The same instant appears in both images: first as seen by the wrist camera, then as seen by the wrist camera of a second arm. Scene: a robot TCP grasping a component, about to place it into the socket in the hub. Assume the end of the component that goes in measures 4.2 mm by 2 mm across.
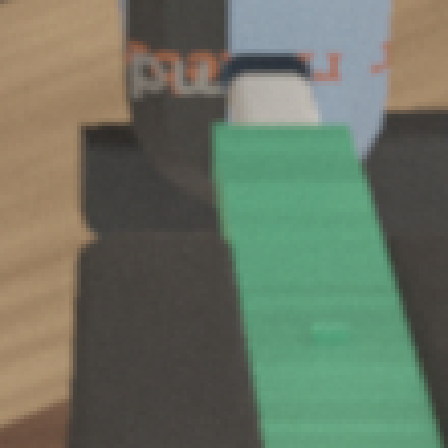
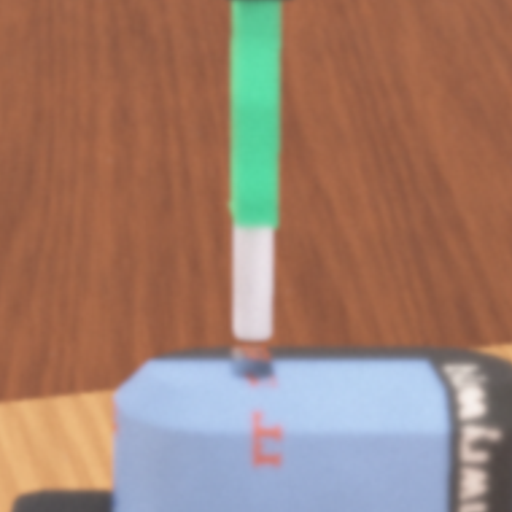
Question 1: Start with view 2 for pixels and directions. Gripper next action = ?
It's lined up and straight, so guide it straight in.
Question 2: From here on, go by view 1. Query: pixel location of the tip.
(269, 93)
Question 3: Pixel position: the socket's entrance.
(265, 76)
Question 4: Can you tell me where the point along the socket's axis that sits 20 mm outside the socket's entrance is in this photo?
(302, 244)
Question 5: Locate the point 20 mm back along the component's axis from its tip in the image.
(306, 266)
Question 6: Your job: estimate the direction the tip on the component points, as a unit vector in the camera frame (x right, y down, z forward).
[0.01, -0.27, 0.96]
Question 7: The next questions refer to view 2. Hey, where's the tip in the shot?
(252, 331)
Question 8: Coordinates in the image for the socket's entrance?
(251, 368)
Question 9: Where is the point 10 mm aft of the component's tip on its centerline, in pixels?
(254, 162)
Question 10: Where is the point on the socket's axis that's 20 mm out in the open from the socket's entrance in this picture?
(255, 27)
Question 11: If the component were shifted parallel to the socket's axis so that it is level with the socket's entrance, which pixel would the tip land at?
(251, 368)
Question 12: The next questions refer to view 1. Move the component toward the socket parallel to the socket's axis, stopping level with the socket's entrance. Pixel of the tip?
(265, 76)
